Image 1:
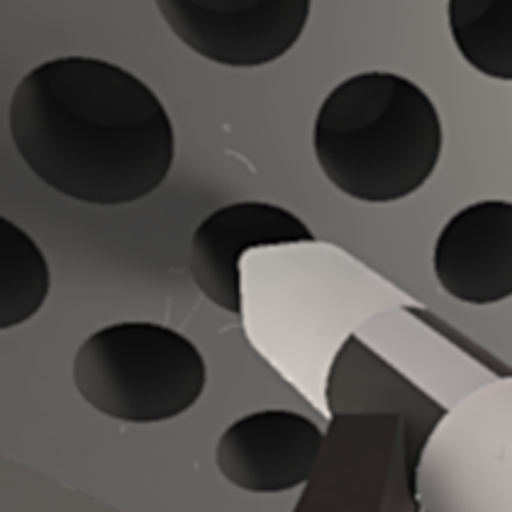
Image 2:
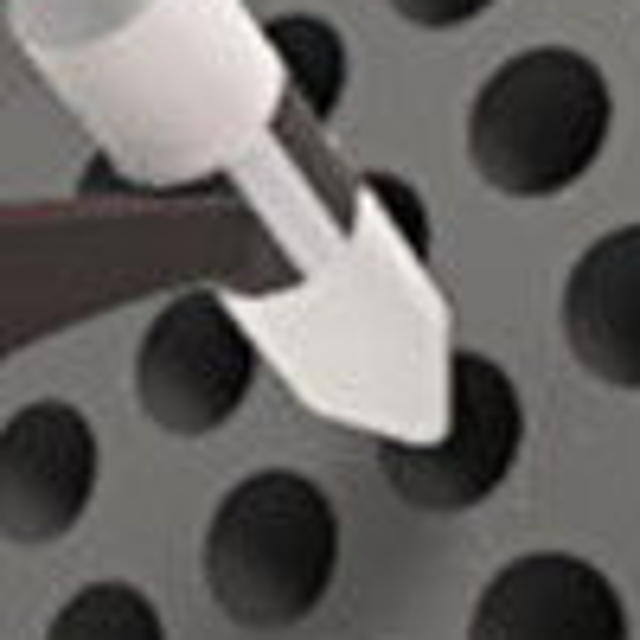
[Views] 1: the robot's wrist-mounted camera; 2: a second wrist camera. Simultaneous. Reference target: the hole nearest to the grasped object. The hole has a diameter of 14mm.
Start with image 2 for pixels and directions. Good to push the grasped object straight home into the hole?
Not yet. Tilt the grasped object's back end 19 degrees down in the image and 5 degrees towards the camera, pivoting on its leading end. Move the grasped object 0.8 mm towards the camera. Then slide it straight in.
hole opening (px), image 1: (256,261)
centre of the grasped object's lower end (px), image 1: (255,263)
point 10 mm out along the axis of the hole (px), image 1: (265,303)
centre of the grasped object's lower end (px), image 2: (427,425)
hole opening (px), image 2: (448,429)
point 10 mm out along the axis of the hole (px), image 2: (389,404)
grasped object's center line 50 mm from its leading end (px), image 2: (139,34)
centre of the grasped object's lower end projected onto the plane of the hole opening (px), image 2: (439,430)
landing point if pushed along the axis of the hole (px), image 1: (253,254)
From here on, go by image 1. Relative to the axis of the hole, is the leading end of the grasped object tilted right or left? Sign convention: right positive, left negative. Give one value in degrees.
-20
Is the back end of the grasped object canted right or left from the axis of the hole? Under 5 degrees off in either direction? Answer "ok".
right
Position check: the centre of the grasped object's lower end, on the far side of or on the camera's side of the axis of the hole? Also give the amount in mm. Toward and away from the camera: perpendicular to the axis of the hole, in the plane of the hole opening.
camera's side, 0.8 mm
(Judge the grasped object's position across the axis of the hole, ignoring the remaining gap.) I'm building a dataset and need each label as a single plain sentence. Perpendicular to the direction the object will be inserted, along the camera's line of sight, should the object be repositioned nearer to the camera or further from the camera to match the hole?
It should be repositioned further from the camera.
